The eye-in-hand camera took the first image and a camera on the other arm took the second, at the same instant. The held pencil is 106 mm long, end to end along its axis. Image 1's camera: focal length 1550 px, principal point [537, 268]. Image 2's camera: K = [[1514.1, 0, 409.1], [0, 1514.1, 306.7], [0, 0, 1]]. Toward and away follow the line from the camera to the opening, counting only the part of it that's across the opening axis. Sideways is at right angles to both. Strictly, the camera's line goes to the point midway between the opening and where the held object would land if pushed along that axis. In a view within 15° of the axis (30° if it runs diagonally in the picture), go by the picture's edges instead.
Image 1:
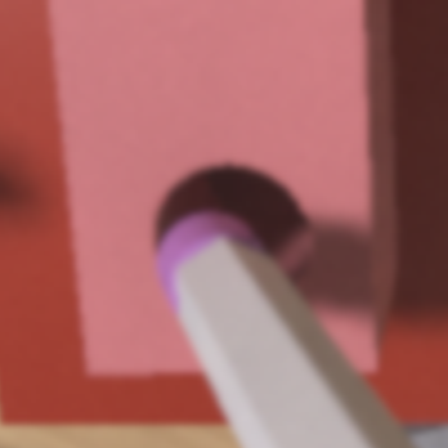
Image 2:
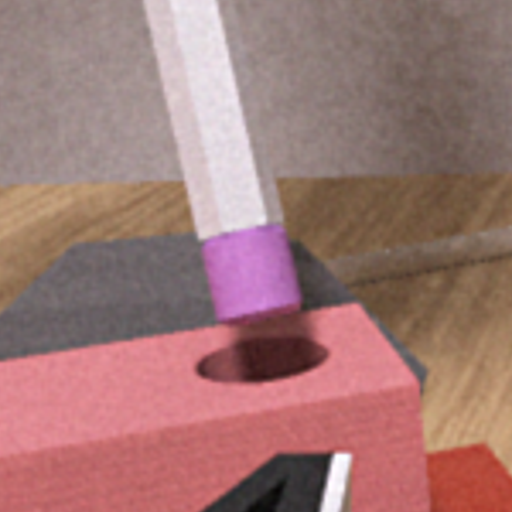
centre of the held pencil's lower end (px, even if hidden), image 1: [207, 260]
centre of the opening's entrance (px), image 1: [233, 239]
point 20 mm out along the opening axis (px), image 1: [196, 310]
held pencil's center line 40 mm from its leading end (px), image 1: [290, 392]
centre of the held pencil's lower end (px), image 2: [262, 319]
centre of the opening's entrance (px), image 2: [262, 358]
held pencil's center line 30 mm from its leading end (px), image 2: [204, 70]
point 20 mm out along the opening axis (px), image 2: [242, 196]
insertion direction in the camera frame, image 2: [0.08, 0.94, 0.32]
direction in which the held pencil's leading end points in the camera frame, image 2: [0.22, 0.97, 0.00]
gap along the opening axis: 5 mm
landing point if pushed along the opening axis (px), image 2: [267, 362]
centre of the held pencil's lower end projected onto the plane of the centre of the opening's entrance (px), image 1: [217, 243]
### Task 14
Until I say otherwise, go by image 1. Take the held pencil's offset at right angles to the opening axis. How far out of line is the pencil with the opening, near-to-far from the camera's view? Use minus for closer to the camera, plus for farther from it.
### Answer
+1 mm
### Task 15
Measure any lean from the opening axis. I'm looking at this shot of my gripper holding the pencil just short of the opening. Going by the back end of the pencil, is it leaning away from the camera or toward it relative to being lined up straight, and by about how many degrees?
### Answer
Toward the camera, 13°
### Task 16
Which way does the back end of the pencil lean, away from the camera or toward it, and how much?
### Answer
Toward the camera, 13 degrees.
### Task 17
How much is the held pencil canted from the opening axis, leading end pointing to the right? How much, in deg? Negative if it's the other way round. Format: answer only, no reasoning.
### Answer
-15
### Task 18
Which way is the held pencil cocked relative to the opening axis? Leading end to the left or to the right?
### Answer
left
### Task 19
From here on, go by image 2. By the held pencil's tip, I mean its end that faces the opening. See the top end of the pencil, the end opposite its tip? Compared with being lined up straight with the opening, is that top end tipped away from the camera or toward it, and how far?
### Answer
Away from the camera, 19 degrees.
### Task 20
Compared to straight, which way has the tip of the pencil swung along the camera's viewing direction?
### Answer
Toward the camera
